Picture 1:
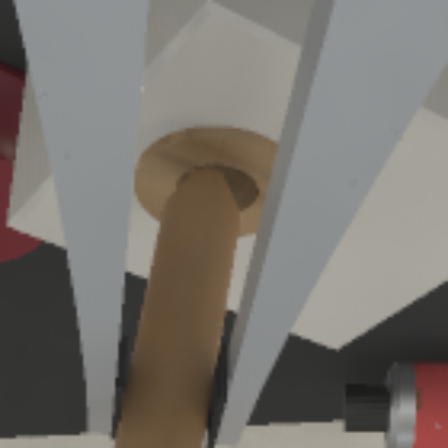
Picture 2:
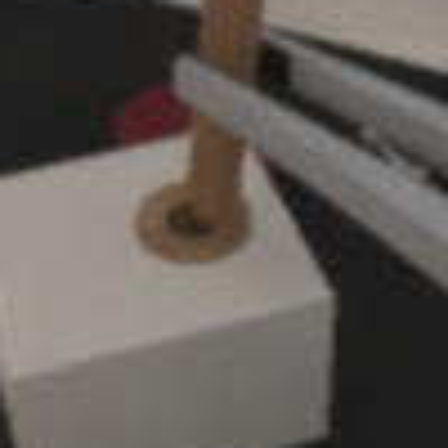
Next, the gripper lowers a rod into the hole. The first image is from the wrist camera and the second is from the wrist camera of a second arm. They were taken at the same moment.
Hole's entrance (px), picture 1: (216, 190)
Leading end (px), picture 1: (208, 177)
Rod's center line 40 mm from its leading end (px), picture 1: (169, 389)
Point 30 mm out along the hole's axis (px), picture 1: (208, 351)
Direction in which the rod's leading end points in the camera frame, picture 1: [0.15, -0.87, 0.47]
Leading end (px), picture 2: (210, 220)
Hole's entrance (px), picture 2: (193, 217)
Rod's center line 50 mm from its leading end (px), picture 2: (230, 33)
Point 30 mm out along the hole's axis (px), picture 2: (187, 113)
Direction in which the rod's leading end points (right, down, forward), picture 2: [-0.11, 0.72, 0.68]
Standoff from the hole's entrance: 0 mm
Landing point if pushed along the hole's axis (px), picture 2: (210, 221)
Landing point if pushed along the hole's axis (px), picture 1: (208, 175)

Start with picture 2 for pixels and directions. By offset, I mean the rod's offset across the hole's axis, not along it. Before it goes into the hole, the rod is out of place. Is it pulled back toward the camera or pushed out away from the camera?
Pulled back

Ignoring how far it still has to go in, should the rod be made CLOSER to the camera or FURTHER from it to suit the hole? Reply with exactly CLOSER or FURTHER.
FURTHER

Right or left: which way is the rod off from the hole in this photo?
It's off to the right.

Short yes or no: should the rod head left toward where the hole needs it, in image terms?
Yes
